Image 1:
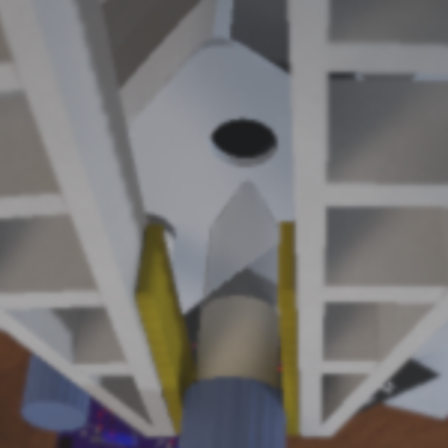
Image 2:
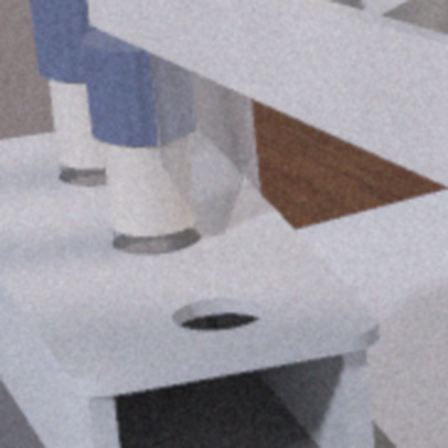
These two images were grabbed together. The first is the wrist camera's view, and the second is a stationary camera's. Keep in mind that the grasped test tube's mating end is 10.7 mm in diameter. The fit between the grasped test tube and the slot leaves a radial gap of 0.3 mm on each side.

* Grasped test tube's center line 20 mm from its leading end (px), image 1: (241, 293)
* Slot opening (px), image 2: (218, 314)
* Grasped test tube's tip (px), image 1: (248, 187)
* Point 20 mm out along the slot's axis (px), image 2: (203, 161)
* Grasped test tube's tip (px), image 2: (214, 233)
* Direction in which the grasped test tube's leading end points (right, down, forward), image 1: [0.04, -0.90, 0.43]
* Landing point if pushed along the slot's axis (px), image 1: (251, 136)
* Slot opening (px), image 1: (243, 143)
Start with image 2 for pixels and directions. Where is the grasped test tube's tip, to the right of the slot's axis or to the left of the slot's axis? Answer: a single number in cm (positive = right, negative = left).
+0.04
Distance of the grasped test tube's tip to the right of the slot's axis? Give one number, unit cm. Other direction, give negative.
+0.04
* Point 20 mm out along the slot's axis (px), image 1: (238, 236)
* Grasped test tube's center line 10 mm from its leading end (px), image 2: (206, 154)
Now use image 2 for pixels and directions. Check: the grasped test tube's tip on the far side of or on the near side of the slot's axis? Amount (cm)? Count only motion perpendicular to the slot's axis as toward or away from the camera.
0.19 cm to the near side
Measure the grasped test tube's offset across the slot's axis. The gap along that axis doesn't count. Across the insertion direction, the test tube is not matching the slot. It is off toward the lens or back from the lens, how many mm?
Toward the lens, 1.9 mm.
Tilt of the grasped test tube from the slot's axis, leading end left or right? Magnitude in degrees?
0°
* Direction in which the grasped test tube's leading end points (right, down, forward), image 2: [0.01, 0.93, 0.37]
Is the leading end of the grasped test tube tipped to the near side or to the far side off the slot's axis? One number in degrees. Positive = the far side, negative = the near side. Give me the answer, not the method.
-1
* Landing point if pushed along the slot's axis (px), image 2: (222, 319)
